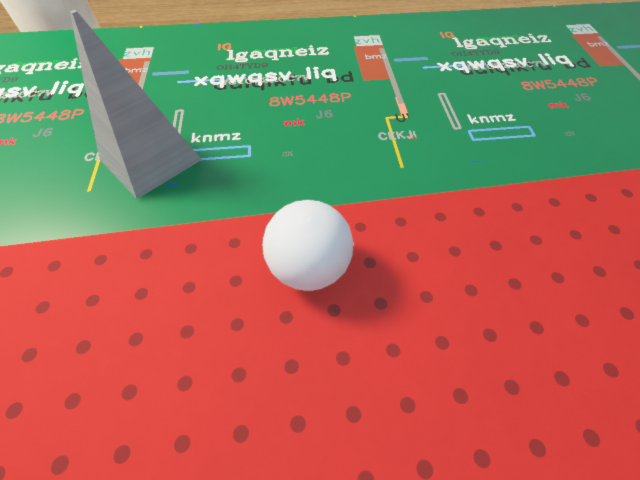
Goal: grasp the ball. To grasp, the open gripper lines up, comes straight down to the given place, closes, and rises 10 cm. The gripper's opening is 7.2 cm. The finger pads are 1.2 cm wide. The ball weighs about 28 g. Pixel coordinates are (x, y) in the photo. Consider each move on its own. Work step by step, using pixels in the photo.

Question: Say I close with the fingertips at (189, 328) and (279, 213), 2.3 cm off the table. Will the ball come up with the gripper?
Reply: Way in: a finger hits the ball at (287, 206).
Answer: No

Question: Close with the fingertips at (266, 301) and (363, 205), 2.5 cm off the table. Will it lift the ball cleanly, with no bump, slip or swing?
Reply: Way in: clear.
The fingers overlap it by 2.0 cm from their tips.
Width at the pads: 4.3 cm
Once gripped, the pads press on it about 10° from head-on.
Weight: about 28 g
Center of mass: (308, 245), 0.7 cm horizontally from the middle of where it's gripped
The pads can hold that.
Answer: Yes
